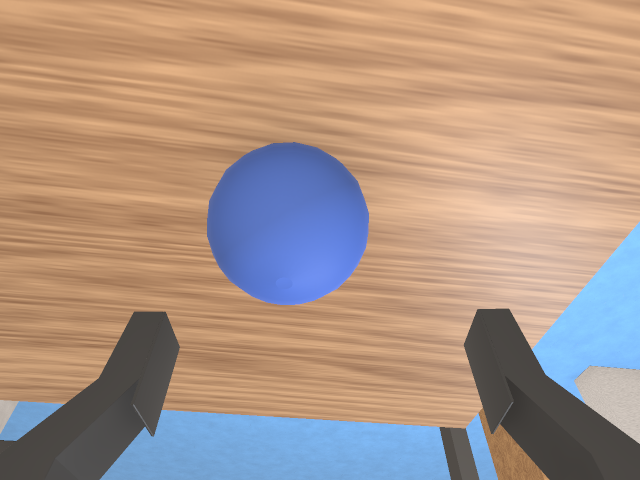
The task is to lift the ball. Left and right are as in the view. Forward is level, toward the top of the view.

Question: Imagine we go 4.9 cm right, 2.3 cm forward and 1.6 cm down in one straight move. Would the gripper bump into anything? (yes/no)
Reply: yes
